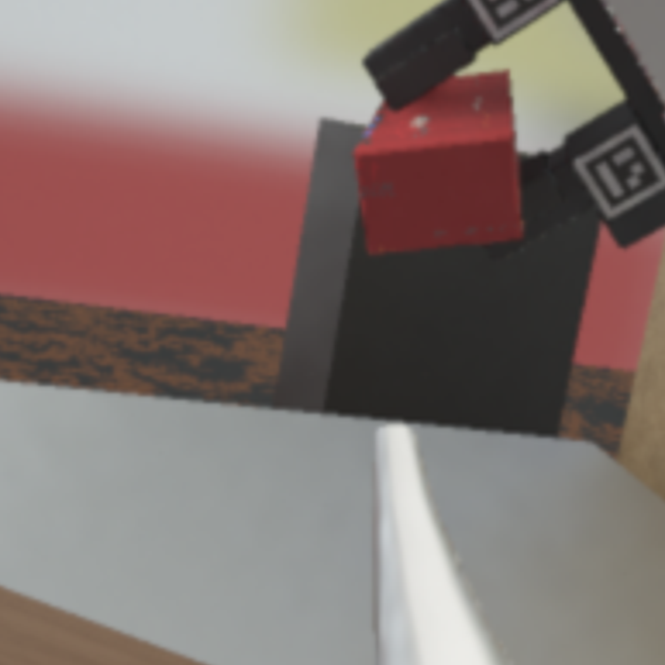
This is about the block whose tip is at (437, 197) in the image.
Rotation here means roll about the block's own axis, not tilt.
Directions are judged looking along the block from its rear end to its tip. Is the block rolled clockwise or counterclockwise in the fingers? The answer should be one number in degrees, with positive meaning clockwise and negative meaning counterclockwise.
-26
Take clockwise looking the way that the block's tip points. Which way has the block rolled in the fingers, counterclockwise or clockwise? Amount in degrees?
26° counterclockwise
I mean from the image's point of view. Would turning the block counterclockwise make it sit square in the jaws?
Yes
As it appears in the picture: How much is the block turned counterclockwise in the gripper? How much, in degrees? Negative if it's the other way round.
-26
